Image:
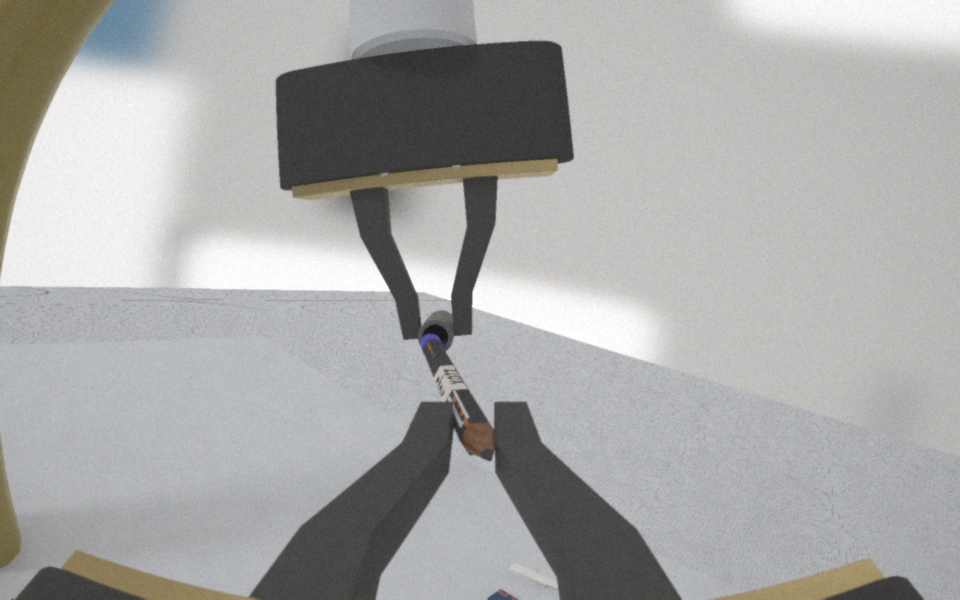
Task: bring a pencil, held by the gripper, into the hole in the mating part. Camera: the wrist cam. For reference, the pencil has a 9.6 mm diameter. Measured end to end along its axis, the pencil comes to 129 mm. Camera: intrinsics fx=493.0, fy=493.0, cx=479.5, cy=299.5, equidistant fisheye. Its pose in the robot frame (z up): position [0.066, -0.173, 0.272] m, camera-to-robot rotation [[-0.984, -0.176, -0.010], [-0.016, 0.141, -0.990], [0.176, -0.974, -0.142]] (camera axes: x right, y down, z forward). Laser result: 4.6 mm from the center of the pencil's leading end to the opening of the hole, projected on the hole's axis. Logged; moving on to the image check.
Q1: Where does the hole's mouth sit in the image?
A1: (435, 337)

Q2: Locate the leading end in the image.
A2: (430, 343)

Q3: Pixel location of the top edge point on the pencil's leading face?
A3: (430, 335)

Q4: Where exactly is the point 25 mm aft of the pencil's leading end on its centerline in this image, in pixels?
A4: (436, 355)

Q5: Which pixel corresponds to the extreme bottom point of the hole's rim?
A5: (435, 350)

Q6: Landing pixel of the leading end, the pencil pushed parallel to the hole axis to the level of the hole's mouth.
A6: (431, 341)

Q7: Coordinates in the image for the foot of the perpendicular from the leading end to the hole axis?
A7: (434, 339)

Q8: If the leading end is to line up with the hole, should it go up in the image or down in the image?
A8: up

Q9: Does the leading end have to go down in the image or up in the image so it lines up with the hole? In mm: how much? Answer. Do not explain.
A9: 2 mm up

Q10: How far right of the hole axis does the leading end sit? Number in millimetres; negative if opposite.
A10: -2

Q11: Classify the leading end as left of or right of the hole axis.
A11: left

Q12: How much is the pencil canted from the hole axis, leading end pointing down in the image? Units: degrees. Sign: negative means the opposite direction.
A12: 0

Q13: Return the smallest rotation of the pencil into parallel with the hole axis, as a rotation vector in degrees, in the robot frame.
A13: [-2, 0, -12]

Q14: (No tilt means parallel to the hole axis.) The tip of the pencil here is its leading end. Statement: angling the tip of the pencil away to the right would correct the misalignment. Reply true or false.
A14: true

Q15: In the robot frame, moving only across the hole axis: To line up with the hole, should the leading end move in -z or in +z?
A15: +z

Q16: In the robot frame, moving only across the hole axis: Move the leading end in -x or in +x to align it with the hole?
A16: -x

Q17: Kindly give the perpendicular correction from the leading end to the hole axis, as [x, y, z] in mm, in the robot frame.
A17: [-1.5, -0.1, 2.3]

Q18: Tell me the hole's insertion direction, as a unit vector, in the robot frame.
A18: [0.00, -1.00, -0.03]
